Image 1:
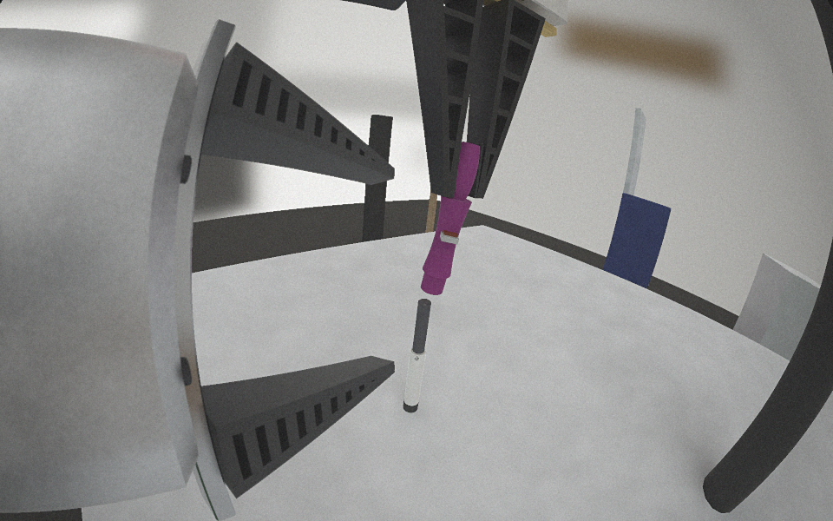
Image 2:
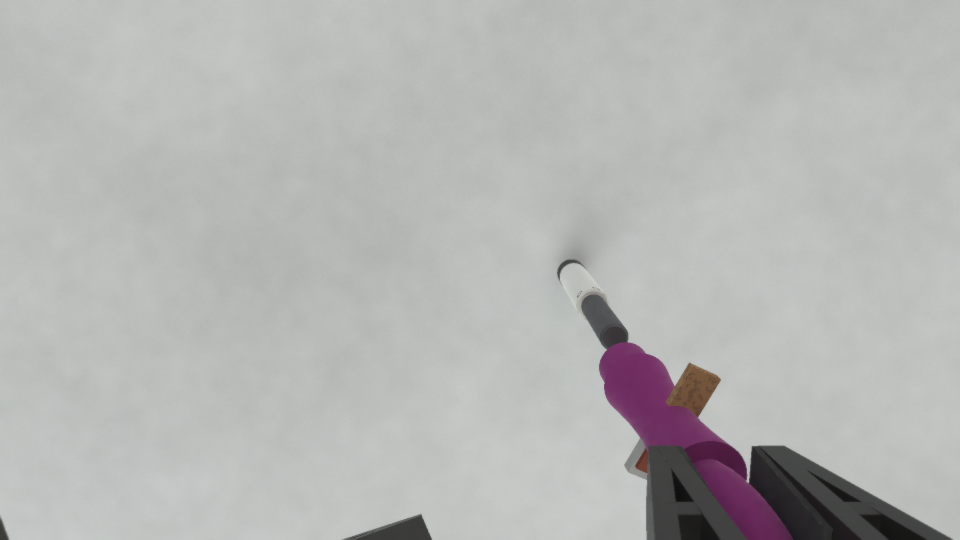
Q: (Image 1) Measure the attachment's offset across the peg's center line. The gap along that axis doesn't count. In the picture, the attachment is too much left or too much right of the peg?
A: Too much right
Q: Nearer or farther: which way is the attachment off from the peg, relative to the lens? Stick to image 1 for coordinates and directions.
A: Nearer
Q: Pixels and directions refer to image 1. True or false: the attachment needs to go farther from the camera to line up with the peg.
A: True
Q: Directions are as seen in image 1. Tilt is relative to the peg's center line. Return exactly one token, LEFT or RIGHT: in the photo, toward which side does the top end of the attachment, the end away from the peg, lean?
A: RIGHT
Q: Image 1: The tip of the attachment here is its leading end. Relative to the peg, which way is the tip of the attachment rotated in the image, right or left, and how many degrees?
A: Left, 7 degrees
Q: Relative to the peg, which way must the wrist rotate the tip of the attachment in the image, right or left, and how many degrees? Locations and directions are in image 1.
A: Right, 7 degrees
